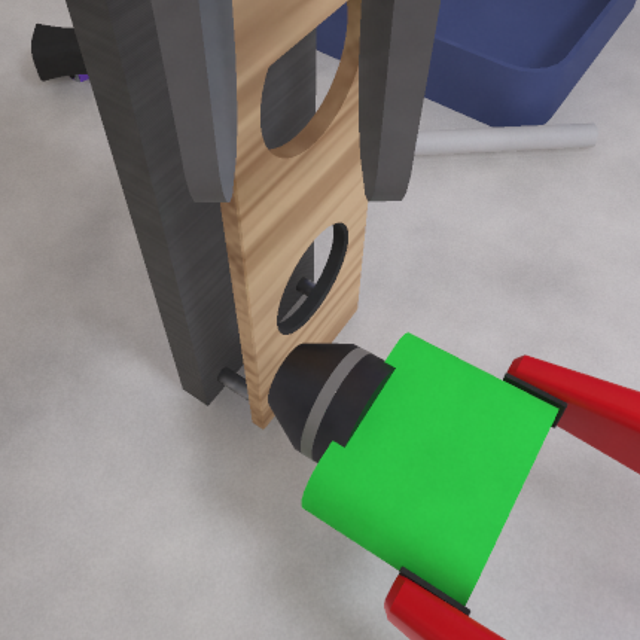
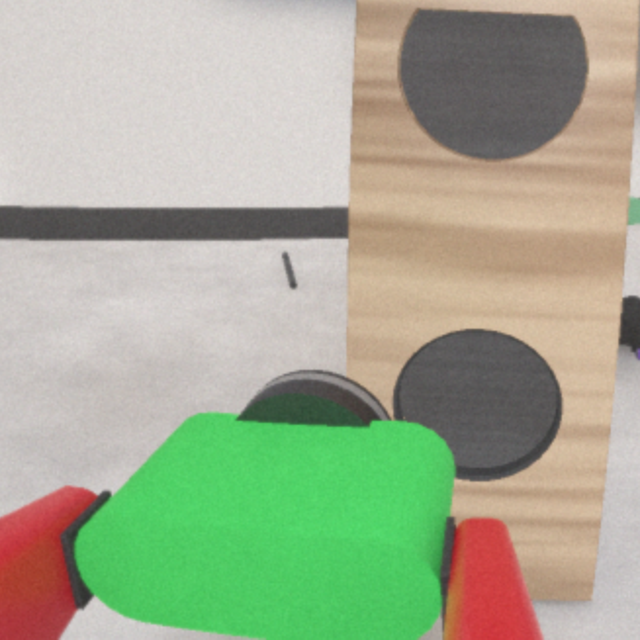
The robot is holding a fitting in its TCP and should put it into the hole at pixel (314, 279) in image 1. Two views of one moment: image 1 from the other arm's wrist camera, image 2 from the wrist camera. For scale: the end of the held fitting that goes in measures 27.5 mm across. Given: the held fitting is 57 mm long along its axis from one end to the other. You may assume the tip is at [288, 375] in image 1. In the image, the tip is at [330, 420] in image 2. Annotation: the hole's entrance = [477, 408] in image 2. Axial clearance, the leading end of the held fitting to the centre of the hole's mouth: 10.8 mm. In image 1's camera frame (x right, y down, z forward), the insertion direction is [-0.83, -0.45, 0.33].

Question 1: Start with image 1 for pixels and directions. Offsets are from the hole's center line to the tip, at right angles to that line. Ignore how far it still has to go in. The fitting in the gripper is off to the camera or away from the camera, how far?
To the camera, 12 mm.
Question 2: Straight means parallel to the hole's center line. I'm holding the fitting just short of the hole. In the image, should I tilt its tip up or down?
Up
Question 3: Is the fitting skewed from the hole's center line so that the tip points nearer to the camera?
No
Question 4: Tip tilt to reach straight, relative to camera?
2° toward the camera.
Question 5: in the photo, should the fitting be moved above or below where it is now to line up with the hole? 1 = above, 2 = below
1
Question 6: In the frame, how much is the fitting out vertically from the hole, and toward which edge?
24 mm, toward the bottom edge
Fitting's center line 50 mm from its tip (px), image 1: [482, 486]
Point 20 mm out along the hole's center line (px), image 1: [379, 315]
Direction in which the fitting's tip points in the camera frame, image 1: [-0.84, -0.41, 0.35]
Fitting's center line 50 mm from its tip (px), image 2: [261, 558]
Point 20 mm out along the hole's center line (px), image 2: [472, 453]
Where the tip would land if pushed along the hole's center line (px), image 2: [341, 398]
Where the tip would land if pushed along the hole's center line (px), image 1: [252, 352]
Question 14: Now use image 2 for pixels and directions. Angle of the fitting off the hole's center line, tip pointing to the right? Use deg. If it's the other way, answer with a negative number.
-1
